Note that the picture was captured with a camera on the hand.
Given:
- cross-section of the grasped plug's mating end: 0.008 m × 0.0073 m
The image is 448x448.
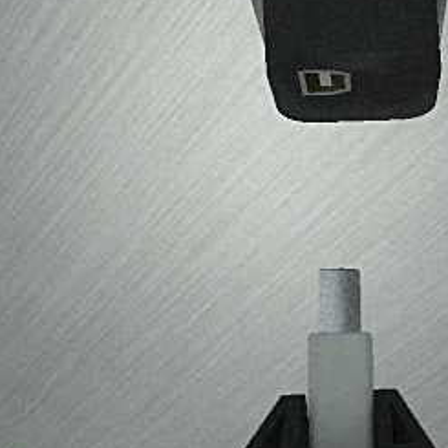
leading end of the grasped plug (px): [340, 272]
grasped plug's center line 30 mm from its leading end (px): [343, 433]
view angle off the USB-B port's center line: 65°
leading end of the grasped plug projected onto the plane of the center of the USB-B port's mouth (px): [328, 69]
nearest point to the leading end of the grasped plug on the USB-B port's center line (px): [336, 279]
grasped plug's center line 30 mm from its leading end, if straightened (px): [349, 433]
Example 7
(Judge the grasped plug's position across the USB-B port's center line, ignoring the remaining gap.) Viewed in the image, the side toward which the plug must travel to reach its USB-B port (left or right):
Left
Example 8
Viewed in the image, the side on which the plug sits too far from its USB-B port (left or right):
Right
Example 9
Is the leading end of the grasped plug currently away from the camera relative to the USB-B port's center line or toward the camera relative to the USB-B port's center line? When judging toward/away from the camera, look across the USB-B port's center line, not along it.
toward
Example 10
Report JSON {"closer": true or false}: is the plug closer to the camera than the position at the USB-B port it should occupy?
{"closer": true}
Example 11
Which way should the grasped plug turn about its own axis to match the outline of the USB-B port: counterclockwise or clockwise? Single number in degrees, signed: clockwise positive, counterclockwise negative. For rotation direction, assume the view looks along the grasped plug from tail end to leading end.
+1
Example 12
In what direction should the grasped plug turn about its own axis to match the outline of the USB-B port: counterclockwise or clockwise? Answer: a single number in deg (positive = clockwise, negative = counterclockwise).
+1
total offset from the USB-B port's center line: 5.4 mm
